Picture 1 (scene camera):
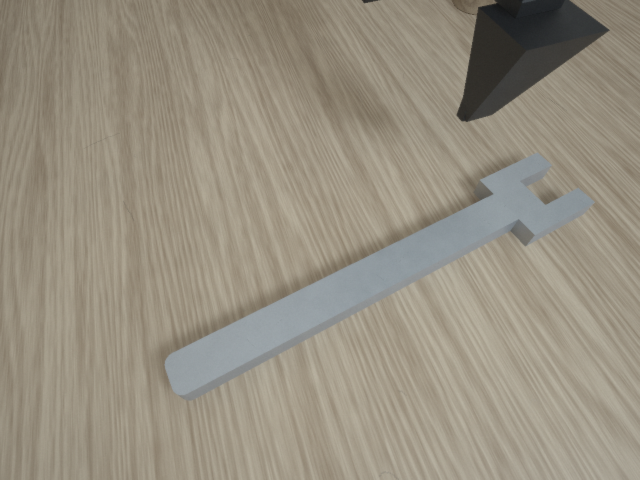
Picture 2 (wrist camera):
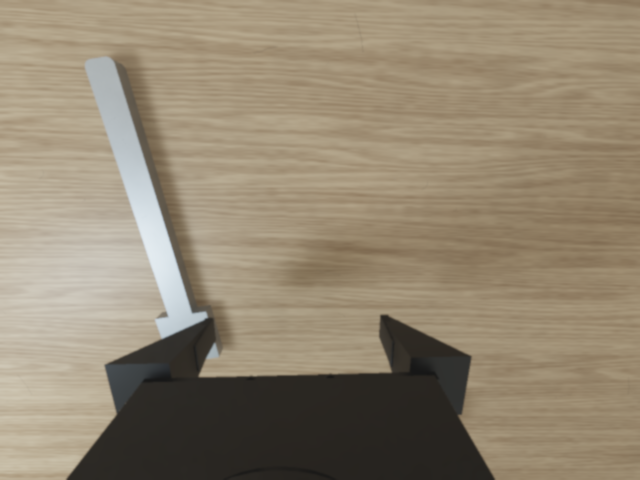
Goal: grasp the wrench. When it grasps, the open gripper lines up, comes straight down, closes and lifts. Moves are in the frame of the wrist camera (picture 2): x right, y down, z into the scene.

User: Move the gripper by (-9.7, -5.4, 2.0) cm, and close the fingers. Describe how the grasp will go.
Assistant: It's held firmly, and lifts cleanly.

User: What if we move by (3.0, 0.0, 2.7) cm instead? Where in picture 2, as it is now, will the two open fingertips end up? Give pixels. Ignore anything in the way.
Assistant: (270, 317) and (411, 314)

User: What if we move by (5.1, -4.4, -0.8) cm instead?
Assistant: (294, 260) and (465, 257)

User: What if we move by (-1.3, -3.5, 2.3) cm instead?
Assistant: (209, 269) and (355, 267)

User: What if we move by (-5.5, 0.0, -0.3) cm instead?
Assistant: (124, 330) and (293, 327)

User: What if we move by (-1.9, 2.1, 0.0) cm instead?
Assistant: (184, 362) and (349, 358)
